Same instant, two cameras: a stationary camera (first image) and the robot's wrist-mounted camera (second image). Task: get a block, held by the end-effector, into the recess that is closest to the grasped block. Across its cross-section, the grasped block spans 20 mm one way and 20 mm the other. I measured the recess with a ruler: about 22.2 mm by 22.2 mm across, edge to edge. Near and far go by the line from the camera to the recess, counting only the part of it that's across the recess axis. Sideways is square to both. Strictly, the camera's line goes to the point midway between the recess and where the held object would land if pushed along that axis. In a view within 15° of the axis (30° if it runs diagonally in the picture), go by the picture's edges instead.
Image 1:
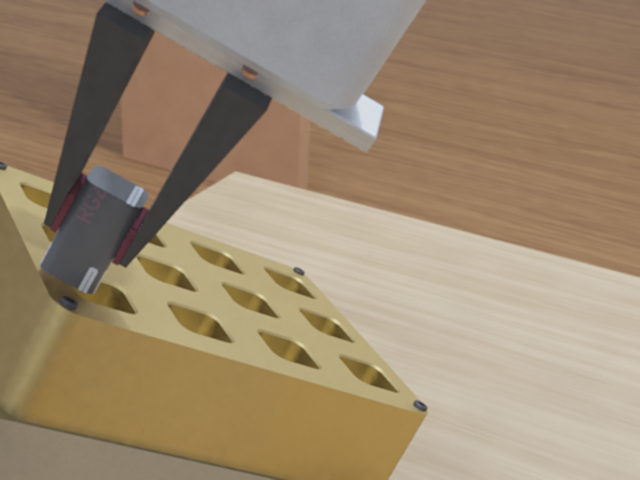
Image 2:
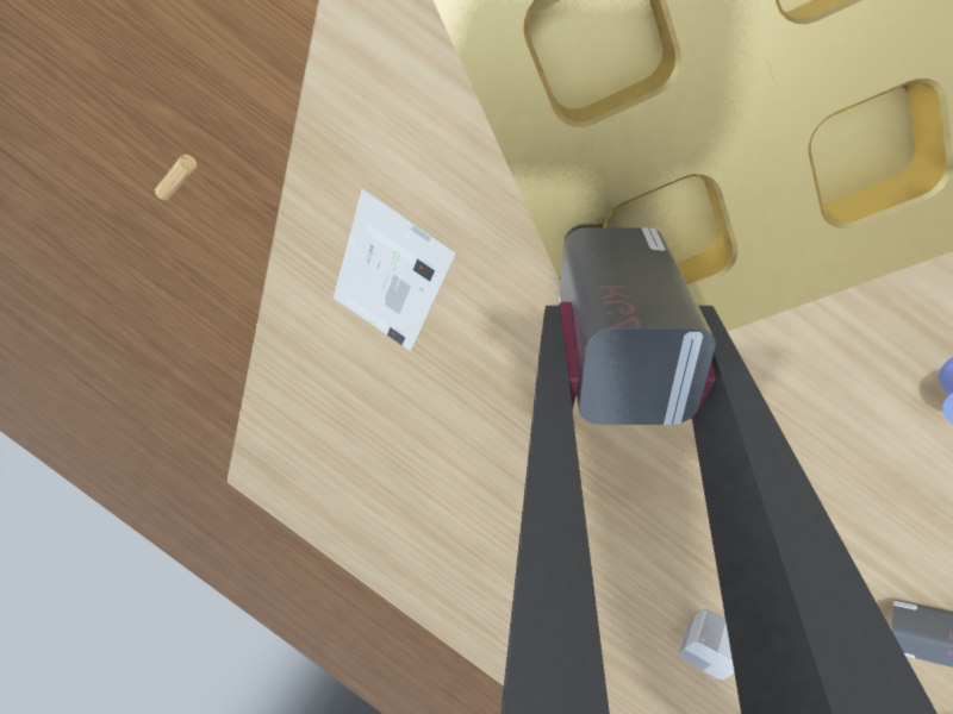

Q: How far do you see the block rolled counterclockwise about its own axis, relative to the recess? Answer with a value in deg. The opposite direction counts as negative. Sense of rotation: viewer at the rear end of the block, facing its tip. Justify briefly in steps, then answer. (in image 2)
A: Across its tip, its midline runs from [560, 272] to [659, 272]
Matched to the recess, that would run from [563, 290] to [658, 253]
So it's rolled about 26° clockwise
Answer: -26
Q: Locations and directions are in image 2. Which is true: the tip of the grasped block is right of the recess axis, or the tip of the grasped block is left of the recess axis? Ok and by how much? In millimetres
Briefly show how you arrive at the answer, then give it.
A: Tip at [610, 272], recess at [670, 242]
Gap along the axis ≈ 3.6 mm
Pushed straight in, it lands at [607, 265]
Its miss has a component of 67.0 px left
Scale that way ≈ 5.08 px/mm
Offset = 67.0 / 5.08 = 13.2 mm
Answer: Left, 13.2 mm
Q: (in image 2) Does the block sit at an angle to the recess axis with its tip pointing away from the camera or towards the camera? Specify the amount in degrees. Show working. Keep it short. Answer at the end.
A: Tip at [610, 272]
30 mm back along its center line: [639, 362]
If it were straight, that would be at [634, 349]
The difference has a component of 14.7 px away from the camera
At about 5.08 px/mm, that's 14.7 / 5.08 = 2.9 mm
Its rear end leans asin(2.9 / 30) = 6° that way, so its tip points towards the camera
Answer: Towards, 6°
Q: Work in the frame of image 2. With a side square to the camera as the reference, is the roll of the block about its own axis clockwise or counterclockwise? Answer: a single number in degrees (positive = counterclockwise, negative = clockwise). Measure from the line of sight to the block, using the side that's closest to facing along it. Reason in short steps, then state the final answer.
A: Across its tip, its midline runs from [560, 272] to [659, 272]
Square to the camera, that would run from [562, 288] to [659, 256]
So it's rolled about 22° clockwise
Answer: -22
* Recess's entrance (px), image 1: [102, 292]
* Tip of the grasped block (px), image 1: [71, 271]
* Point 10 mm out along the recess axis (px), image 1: [114, 267]
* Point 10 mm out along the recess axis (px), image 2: [681, 262]
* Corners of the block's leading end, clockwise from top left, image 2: [564, 227], [668, 227], [651, 313], [557, 313]
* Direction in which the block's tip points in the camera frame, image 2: [0.00, -0.60, 0.80]
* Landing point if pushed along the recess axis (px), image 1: [66, 280]
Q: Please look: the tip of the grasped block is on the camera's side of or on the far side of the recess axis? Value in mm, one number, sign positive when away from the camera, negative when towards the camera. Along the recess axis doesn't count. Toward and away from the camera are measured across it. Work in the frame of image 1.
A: -5.1
